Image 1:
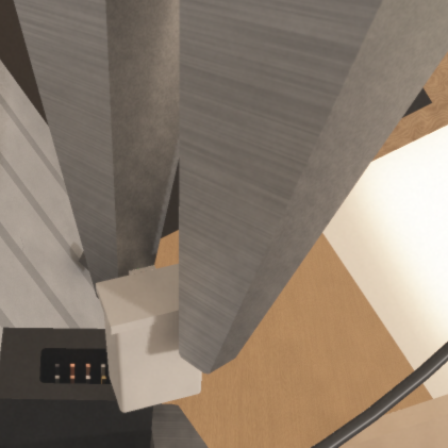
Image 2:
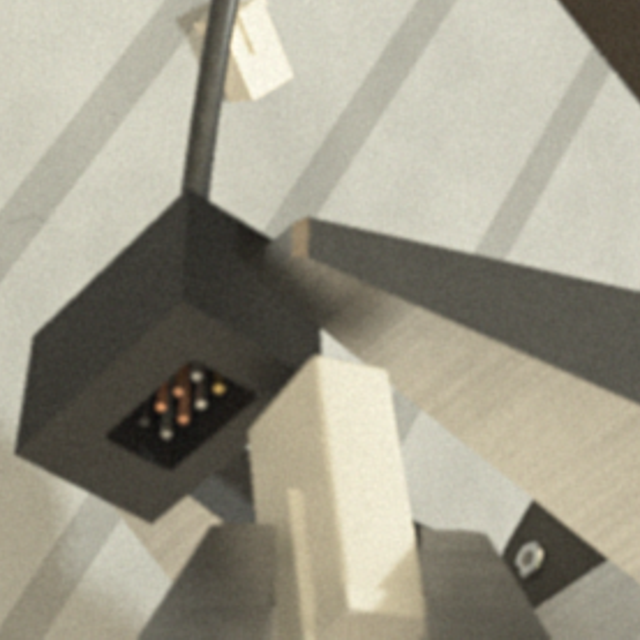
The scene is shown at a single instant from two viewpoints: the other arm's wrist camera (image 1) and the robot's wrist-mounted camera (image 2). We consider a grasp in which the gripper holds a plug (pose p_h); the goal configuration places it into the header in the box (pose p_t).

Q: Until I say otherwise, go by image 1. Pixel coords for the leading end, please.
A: (154, 383)

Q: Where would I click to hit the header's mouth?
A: (80, 365)

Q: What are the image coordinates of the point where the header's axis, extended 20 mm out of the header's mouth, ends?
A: (80, 284)

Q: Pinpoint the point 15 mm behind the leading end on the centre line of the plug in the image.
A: (153, 332)

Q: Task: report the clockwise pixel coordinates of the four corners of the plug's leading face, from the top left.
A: (108, 373), (185, 354), (202, 393), (121, 414)

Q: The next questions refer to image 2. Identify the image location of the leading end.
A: (316, 400)

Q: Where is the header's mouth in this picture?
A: (180, 417)

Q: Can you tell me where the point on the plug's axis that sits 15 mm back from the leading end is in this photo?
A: (334, 542)

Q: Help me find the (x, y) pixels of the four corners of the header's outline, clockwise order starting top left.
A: (101, 437), (192, 357), (261, 396), (169, 473)

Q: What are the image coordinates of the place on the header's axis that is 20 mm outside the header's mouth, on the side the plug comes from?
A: (172, 586)

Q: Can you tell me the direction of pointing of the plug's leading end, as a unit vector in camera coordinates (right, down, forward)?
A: [-0.09, -0.67, 0.74]

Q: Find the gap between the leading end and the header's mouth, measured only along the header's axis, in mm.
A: 3.1

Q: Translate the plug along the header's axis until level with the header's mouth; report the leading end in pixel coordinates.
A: (315, 377)

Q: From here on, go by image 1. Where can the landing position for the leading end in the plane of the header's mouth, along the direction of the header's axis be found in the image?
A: (153, 395)

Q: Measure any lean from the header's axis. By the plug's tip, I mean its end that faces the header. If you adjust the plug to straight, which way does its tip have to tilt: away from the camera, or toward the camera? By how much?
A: Toward the camera, 10 degrees

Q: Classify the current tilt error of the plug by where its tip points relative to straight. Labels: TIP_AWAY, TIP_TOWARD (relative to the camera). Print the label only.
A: TIP_AWAY

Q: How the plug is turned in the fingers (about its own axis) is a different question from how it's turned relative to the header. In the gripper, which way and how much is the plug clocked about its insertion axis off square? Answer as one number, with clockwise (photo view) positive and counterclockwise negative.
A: 28°

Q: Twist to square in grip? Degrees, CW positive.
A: -28°

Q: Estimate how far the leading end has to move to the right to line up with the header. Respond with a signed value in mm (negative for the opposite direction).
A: -13.9

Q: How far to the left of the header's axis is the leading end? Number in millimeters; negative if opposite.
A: -13.9

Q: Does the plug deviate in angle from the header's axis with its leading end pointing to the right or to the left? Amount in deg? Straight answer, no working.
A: 4 degrees right

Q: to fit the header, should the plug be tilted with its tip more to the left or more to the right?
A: left

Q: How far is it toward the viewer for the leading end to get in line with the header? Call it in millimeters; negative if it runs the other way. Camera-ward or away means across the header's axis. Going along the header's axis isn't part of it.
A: -5.9

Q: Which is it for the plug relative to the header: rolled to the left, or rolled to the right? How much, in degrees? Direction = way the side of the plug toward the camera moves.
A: 13 degrees right

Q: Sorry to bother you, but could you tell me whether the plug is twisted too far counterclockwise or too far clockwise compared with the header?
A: Counterclockwise

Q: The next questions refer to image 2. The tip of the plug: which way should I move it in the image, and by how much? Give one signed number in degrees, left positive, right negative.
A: -5°

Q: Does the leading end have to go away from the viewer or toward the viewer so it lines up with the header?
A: away

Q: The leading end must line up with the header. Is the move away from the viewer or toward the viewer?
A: away
